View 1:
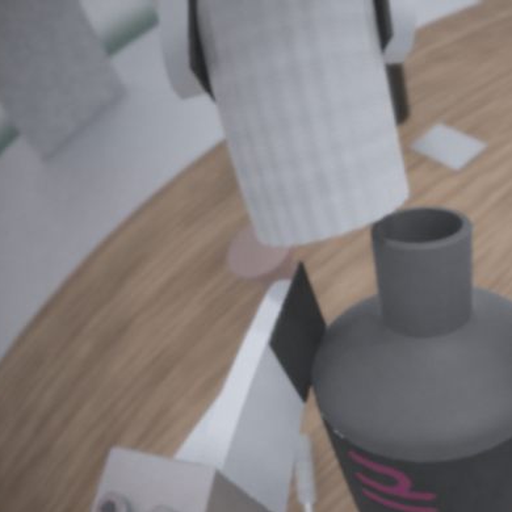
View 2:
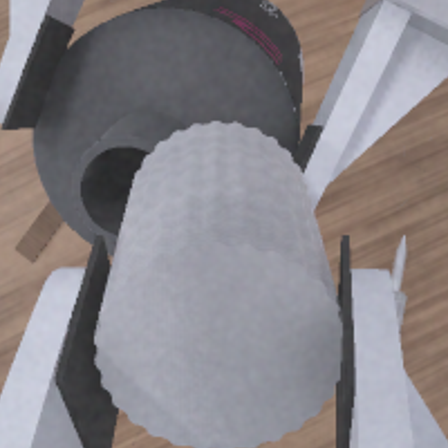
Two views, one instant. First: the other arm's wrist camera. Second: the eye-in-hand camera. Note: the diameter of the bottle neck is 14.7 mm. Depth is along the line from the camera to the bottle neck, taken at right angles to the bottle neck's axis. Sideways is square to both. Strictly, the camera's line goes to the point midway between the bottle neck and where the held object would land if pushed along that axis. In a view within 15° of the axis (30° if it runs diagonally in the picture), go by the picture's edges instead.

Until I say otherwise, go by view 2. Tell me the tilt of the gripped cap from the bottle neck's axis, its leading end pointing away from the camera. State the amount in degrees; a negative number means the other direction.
-1
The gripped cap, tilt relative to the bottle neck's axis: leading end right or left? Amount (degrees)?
8° left
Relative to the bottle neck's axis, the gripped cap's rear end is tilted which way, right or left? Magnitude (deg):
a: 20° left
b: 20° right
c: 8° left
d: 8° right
d
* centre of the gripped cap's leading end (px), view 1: [331, 210]
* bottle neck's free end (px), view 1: [421, 224]
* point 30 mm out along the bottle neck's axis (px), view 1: [412, 6]
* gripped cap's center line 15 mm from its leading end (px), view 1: [303, 101]
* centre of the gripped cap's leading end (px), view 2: [219, 206]
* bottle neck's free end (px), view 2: [126, 192]
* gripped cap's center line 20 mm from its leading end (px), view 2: [220, 292]
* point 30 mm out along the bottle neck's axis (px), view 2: [52, 300]
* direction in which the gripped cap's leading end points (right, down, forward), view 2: [-0.07, -0.56, 0.83]
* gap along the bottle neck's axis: 4.4 mm
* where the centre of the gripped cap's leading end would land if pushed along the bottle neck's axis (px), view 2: [223, 194]
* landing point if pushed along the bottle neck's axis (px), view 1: [336, 240]
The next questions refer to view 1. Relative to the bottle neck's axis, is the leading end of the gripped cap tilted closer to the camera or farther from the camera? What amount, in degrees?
3° closer
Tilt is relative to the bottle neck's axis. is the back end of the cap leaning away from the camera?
yes
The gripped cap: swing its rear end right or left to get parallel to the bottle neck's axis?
right
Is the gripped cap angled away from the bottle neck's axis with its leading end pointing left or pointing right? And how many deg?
7° right
